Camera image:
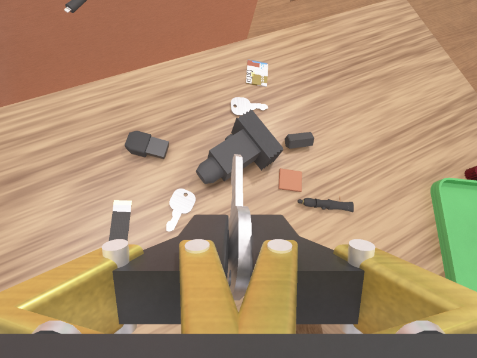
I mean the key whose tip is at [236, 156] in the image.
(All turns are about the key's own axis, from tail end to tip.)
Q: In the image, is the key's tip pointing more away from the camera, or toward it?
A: Away
